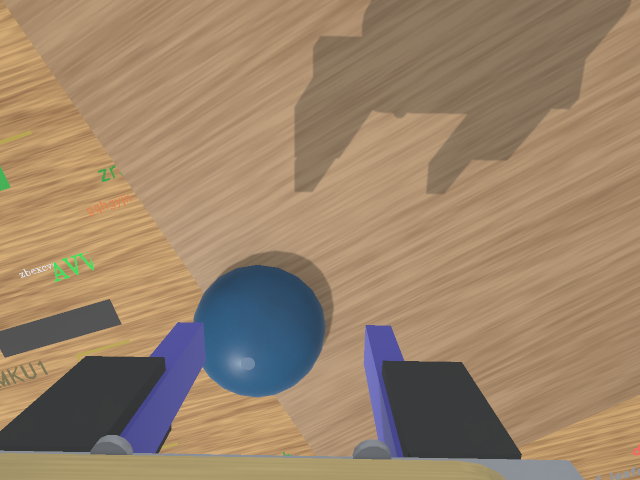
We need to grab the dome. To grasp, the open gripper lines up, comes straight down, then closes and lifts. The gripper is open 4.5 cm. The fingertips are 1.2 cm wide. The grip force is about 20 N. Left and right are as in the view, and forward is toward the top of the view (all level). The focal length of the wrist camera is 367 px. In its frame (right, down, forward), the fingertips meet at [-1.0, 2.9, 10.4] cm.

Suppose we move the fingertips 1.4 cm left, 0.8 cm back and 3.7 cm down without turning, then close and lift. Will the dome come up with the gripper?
No.

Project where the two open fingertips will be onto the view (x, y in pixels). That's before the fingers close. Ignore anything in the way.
[201, 310] and [317, 311]
